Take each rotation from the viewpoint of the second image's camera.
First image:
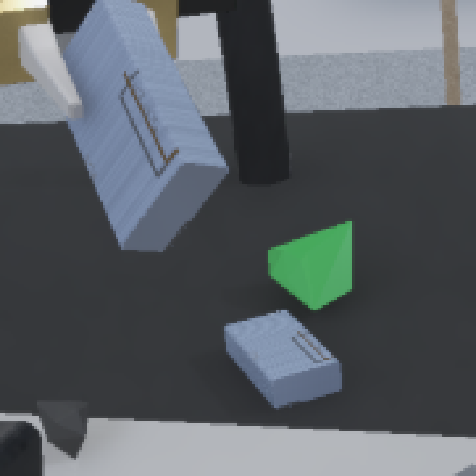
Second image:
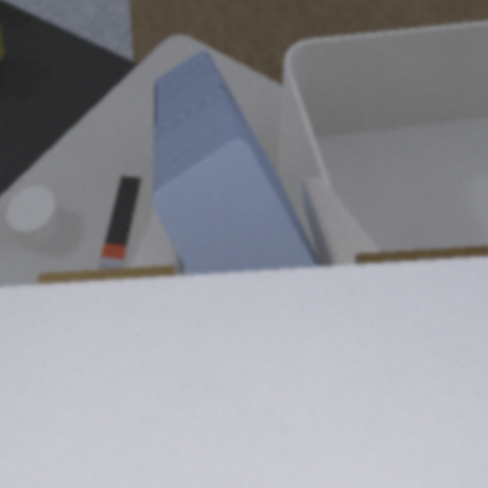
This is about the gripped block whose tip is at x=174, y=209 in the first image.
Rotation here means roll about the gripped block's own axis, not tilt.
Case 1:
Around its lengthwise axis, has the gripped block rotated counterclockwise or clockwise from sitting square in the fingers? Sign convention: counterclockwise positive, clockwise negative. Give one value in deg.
27

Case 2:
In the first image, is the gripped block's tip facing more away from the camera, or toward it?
Toward
